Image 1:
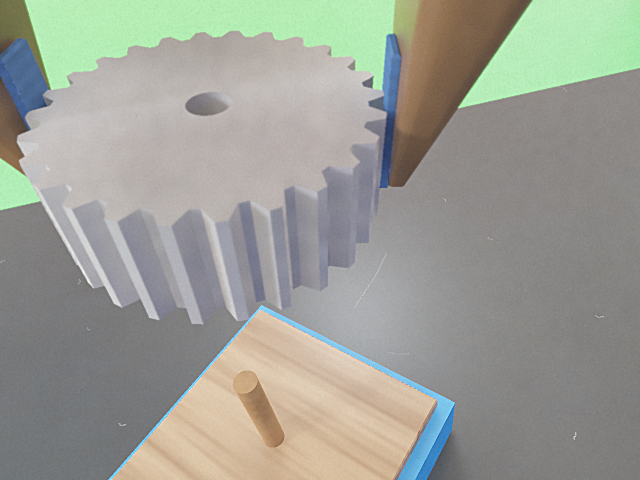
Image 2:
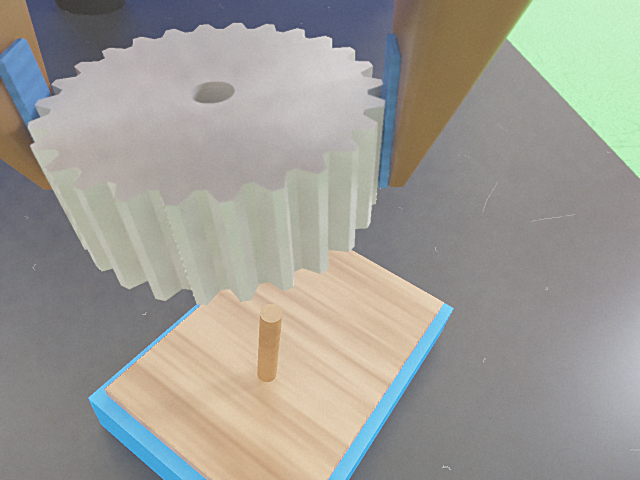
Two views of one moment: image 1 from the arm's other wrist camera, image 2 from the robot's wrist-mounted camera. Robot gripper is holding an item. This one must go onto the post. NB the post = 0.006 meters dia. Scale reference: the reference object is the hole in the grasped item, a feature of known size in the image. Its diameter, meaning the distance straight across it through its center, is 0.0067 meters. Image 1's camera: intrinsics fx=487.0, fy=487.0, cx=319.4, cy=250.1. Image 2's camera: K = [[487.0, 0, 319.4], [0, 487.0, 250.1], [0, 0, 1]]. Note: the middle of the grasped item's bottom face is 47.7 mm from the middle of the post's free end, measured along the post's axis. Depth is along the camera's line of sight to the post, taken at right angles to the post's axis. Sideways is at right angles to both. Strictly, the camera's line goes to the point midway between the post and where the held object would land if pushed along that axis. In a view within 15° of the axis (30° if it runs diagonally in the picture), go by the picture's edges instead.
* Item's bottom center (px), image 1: (227, 200)
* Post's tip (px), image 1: (245, 381)
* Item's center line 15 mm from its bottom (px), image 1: (212, 124)
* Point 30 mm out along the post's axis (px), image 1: (204, 304)
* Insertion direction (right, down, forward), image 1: [0.15, 0.68, 0.72]
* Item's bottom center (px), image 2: (230, 188)
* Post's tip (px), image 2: (271, 313)
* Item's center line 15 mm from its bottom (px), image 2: (216, 112)
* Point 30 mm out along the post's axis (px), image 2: (277, 231)
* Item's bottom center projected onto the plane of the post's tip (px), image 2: (234, 337)
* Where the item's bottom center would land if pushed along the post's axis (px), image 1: (283, 349)
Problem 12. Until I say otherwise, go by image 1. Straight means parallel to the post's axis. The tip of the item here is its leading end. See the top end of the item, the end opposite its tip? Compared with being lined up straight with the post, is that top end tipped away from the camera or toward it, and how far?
Toward the camera, 3 degrees.
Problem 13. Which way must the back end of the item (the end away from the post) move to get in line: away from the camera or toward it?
Away from the camera
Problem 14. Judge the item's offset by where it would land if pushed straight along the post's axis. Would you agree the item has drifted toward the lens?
No
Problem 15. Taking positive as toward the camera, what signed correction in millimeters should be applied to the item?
+3.7 mm
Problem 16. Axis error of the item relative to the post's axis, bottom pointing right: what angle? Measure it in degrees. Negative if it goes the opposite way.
-7
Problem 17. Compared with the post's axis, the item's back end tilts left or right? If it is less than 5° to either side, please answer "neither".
Right
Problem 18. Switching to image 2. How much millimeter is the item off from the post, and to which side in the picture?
9.2 mm to the left
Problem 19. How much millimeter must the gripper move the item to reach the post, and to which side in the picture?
9.2 mm to the right
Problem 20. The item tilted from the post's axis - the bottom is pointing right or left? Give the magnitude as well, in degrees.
Right, 8°
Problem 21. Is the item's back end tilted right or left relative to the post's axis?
Left
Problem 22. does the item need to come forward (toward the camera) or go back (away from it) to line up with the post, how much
back, 7.5 mm
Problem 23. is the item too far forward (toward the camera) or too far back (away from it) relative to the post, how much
too far forward, 7.5 mm
